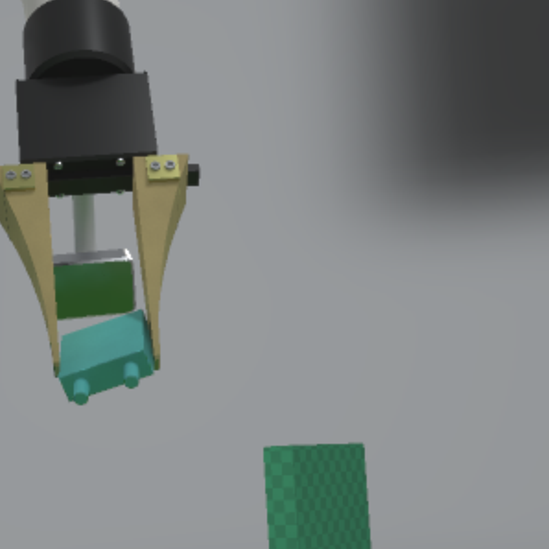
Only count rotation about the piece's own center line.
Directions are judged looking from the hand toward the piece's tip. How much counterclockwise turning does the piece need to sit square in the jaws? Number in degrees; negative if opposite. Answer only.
18

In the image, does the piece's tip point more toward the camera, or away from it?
toward
